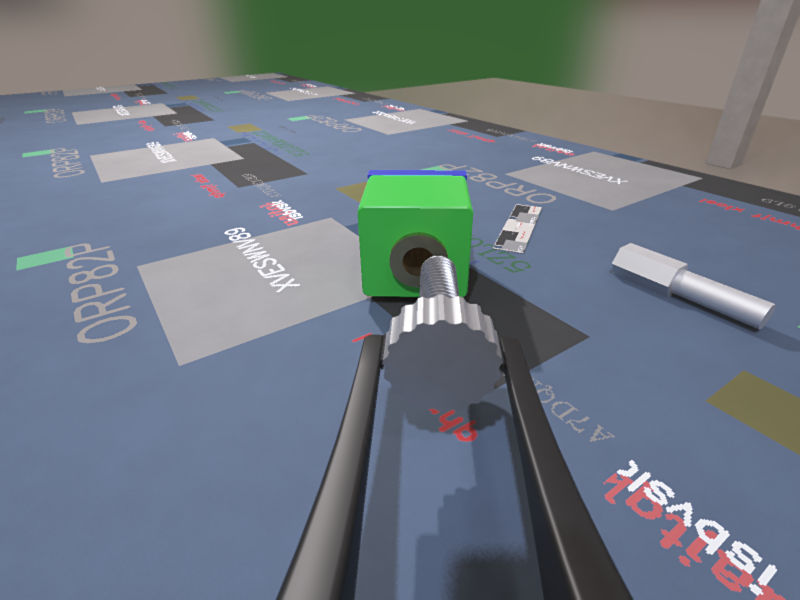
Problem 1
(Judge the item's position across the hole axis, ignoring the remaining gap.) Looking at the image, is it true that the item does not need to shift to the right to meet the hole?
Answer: Yes
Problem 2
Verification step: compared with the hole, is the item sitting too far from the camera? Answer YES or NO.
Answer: NO
